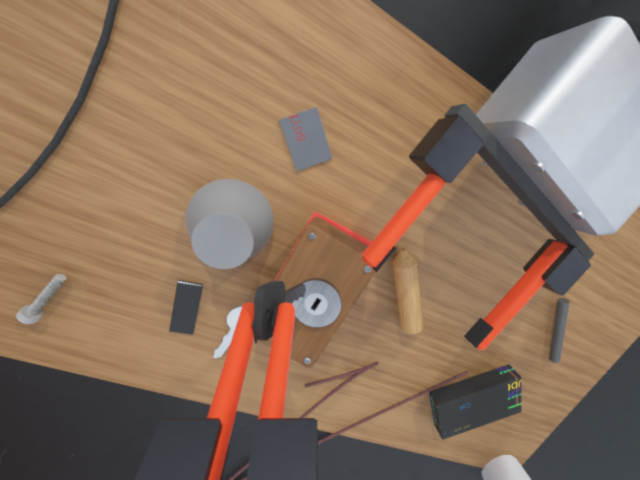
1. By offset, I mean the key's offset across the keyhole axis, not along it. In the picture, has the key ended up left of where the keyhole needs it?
Yes
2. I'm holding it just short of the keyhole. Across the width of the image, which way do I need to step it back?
To the right.
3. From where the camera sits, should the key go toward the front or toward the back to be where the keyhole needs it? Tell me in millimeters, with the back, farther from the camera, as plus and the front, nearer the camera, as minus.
+11.0 mm
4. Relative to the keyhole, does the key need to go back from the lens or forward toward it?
Back from the lens, 11.0 mm.
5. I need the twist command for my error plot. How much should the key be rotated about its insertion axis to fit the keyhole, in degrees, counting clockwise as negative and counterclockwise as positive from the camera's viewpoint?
-30.1°
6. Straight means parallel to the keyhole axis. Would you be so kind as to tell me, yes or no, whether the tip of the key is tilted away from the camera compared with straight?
Yes
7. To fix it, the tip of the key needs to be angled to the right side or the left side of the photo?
It needs to be angled to the left side.
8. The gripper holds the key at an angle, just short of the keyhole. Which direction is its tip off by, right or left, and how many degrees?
Right, 13.5 degrees
